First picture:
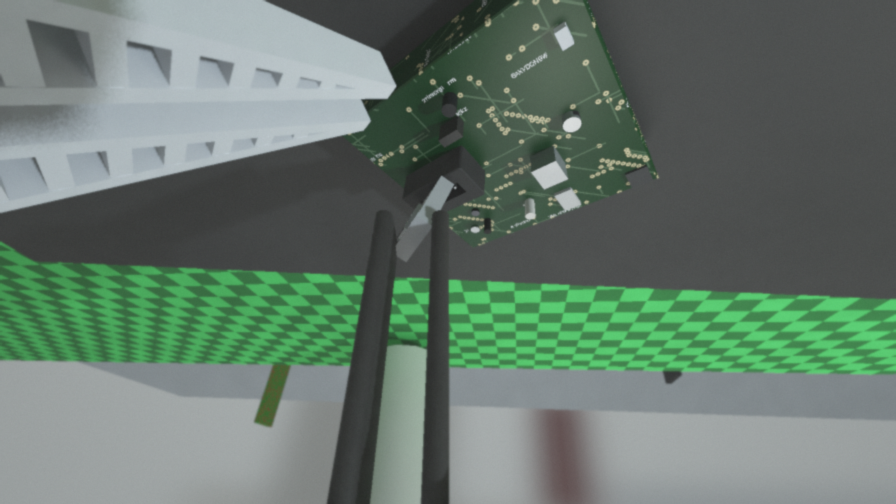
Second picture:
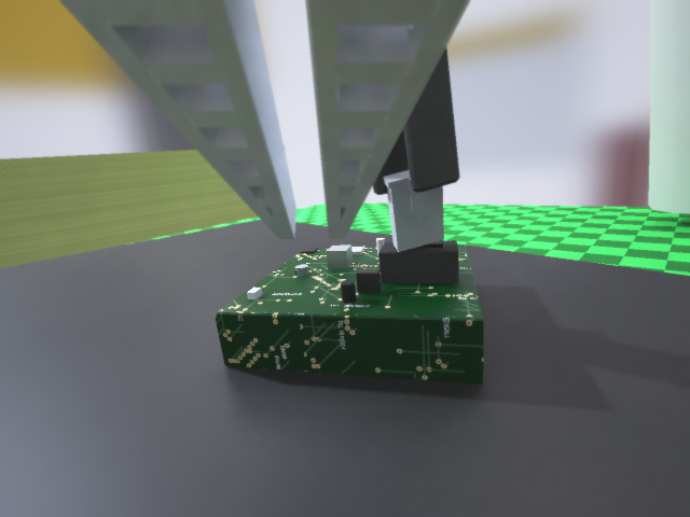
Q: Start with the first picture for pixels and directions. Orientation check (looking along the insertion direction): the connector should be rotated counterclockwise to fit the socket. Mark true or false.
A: False
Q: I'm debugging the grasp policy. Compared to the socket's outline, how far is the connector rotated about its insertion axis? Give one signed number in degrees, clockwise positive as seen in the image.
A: -24°
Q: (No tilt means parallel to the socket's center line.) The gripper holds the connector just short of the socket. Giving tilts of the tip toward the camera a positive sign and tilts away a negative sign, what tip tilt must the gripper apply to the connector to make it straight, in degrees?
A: +15°
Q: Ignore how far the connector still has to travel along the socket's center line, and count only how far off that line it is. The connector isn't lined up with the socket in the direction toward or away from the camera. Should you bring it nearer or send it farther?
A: Farther
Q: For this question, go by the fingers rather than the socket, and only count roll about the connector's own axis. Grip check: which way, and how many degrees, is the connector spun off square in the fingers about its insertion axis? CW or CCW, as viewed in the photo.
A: CW 31°
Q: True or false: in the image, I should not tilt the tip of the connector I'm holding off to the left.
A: False
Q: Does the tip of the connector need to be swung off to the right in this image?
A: No.
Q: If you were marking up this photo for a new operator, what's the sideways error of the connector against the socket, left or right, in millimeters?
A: Left, 2.4 mm
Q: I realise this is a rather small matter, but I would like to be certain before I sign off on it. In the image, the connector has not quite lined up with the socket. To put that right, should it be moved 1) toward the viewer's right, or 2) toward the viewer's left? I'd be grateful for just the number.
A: 1
